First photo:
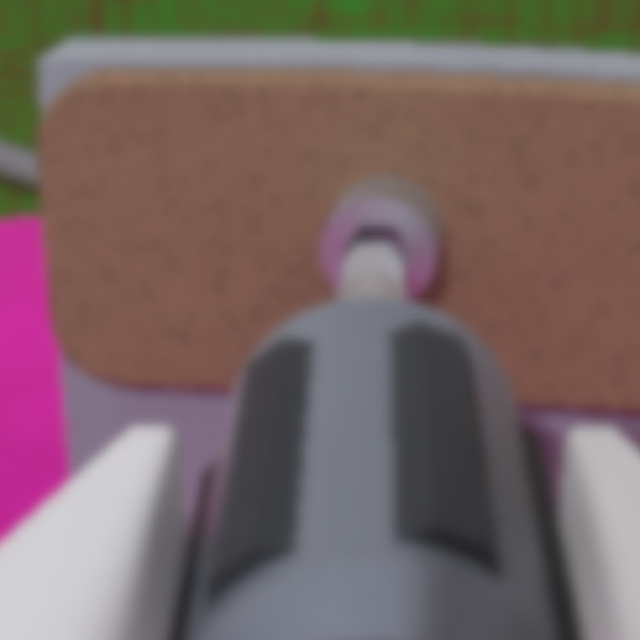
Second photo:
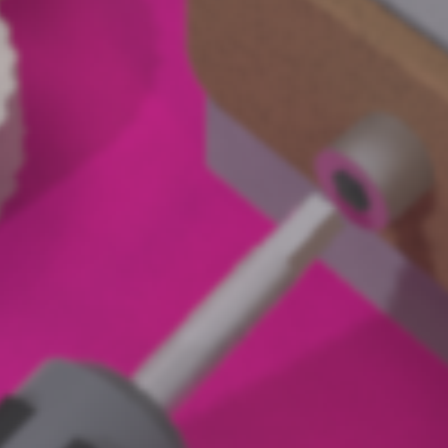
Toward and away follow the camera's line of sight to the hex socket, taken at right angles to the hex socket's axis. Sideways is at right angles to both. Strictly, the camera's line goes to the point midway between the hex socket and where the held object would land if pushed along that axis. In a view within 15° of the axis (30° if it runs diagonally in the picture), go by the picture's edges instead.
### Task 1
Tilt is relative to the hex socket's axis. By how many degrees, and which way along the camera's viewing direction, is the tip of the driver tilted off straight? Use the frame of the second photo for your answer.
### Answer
2.5° away from the camera

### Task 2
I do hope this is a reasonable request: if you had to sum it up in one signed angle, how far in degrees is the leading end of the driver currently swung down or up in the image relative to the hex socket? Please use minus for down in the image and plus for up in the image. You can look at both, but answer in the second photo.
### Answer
+6.4°

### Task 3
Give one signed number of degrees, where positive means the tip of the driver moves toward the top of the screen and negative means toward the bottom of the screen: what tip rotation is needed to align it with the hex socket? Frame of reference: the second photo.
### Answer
-6.4

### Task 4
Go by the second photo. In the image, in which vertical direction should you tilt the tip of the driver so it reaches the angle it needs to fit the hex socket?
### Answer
Down
